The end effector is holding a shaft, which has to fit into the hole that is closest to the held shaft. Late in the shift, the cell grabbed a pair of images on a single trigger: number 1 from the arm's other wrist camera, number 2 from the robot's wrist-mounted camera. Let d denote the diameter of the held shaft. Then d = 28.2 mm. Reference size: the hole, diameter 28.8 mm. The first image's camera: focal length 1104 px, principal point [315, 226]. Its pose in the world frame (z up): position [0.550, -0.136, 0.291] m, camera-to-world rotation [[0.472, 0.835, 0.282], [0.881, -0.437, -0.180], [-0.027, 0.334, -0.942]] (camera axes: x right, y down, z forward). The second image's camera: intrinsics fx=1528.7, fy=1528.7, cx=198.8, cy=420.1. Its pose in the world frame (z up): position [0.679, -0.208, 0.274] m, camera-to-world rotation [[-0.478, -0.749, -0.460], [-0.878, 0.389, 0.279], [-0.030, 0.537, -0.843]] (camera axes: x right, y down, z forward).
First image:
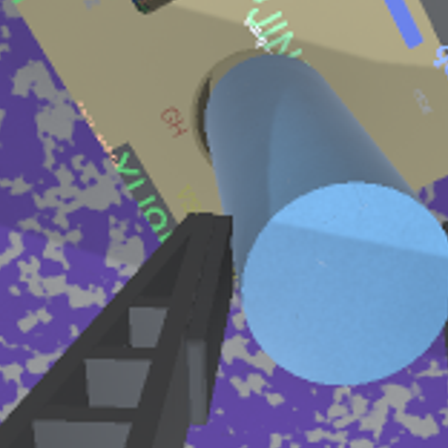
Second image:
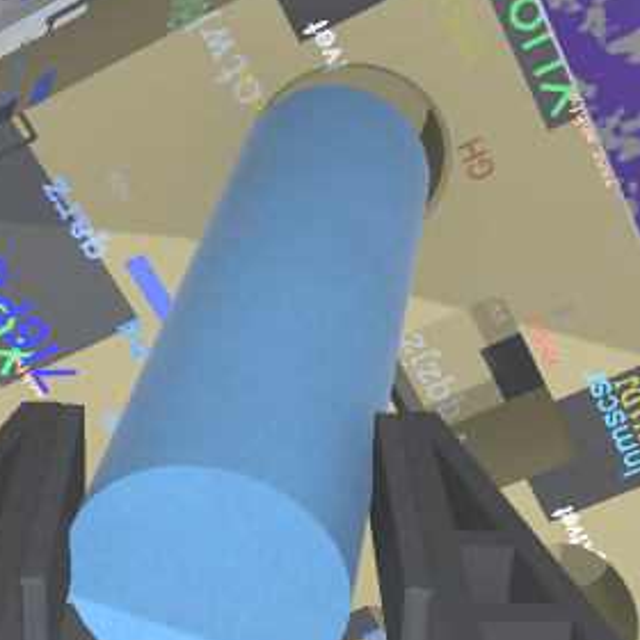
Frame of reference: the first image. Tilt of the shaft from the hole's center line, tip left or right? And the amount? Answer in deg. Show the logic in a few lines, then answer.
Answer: Tip at [272, 120]
50 mm back along its center line: [303, 187]
If it were straight, that would be at [252, 193]
The difference has a component of 50.5 px right
At about 5.95 px/mm, that's 50.5 / 5.95 = 8.5 mm
Its back end leans asin(8.5 / 50) = 10° that way, so its tip points left
Final answer: left, 10°

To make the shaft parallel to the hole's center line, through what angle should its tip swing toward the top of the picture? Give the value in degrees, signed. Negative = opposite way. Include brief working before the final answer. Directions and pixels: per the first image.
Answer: Tip at [272, 120]
50 mm back along its center line: [303, 187]
If it were straight, that would be at [252, 193]
The difference has a component of 4.7 px toward the top of the picture
At about 5.68 px/mm, that's 4.7 / 5.68 = 0.8 mm
Its back end leans asin(0.8 / 50) = 1° that way, so its tip points toward the bottom of the picture
Final answer: 1

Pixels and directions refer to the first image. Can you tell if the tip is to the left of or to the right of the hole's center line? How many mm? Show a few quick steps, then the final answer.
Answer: Tip at [272, 120], hole at [262, 119]
Gap along the axis ≈ 3.6 mm
Pushed straight in, it lands at [273, 116]
Its miss has a component of 10.8 px right
Scale that way ≈ 4.67 px/mm
Offset = 10.8 / 4.67 = 2.3 mm
Final answer: right, 2.3 mm
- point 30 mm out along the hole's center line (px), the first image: [250, 158]
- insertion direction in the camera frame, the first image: [0.03, -0.33, 0.94]
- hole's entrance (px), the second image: [347, 162]
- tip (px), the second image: [333, 176]
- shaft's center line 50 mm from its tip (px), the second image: [279, 347]
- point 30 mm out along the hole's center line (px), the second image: [359, 252]
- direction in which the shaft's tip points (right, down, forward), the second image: [0.20, -0.54, 0.82]
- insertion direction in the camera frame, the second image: [0.03, -0.54, 0.84]
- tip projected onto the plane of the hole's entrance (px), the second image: [332, 166]
